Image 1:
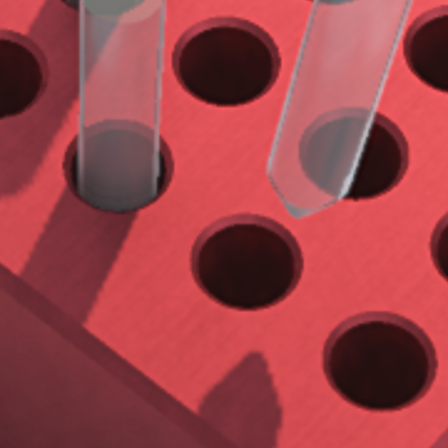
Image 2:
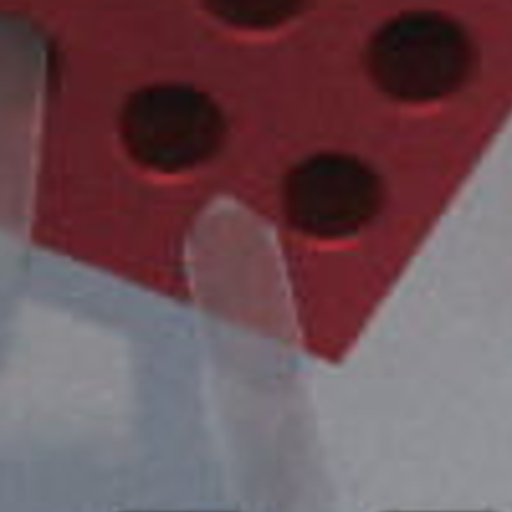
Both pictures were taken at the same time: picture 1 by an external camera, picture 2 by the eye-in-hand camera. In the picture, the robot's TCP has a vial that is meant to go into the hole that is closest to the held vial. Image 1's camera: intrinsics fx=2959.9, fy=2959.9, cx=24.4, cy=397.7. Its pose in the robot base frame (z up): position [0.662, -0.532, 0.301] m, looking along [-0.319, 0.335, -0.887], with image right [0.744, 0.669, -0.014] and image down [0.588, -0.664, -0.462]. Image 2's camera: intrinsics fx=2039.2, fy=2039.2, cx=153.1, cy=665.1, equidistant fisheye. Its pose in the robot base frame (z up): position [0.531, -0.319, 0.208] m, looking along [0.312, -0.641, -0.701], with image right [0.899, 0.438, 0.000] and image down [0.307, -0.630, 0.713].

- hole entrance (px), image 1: [246, 261]
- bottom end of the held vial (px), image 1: [297, 209]
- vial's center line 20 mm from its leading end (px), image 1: [331, 101]
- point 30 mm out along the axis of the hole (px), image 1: [263, 98]
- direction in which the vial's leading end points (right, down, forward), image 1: [-0.07, 0.43, 0.90]
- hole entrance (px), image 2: [170, 133]
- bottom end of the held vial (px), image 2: [221, 203]
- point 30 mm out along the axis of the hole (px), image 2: [172, 318]
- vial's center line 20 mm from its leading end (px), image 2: [249, 336]
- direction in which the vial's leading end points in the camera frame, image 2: [-0.09, -0.71, 0.69]
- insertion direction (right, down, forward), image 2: [0.00, -0.71, 0.70]
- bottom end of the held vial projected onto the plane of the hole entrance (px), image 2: [217, 134]
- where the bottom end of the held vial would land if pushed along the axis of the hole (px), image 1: [289, 272]

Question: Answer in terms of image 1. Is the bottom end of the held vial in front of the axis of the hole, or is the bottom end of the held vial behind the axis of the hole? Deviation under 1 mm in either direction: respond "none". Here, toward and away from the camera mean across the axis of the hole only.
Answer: none

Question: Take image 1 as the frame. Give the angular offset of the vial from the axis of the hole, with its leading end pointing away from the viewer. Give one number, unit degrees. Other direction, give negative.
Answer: 1

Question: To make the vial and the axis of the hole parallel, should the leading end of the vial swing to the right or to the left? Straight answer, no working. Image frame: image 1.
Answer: right

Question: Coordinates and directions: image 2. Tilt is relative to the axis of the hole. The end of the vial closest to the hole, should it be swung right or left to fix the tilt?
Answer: It should be swung right.

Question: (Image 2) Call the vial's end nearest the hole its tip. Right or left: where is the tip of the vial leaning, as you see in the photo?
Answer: left
